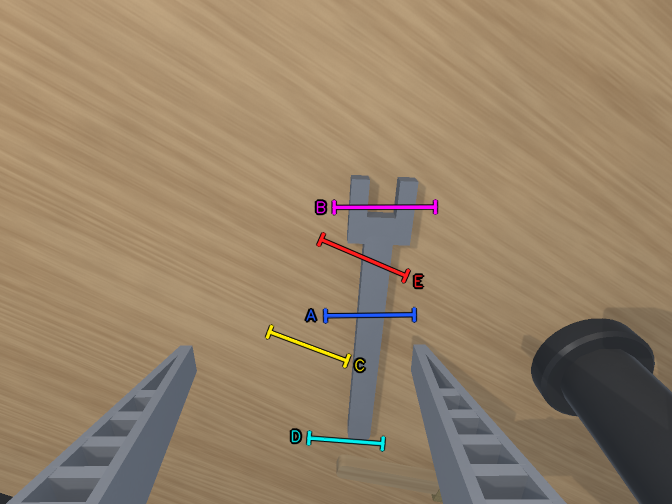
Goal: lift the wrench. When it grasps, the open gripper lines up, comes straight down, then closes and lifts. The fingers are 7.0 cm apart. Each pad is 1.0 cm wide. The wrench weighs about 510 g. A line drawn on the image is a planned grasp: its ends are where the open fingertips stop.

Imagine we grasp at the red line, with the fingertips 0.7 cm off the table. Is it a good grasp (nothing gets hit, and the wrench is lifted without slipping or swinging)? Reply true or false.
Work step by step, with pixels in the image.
Open fingertips: (321, 239) and (405, 275)
Way in: clear.
The fingers overlap it by 0.5 cm from their tips.
Width at the pads: 2.7 cm
Once gripped, the pads press on it about 25° from head-on.
Weight: about 510 g
Center of mass: (370, 314), 4.6 cm horizontally from the middle of where it's gripped
That's more twist than the pads can resist.
Answer: false
